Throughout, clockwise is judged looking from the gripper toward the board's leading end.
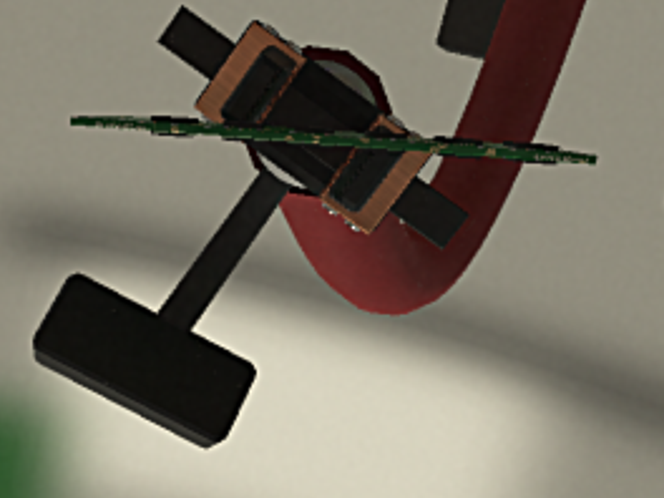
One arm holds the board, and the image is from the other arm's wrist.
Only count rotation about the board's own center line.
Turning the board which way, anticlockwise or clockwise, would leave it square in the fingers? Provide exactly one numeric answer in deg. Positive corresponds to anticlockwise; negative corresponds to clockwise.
32
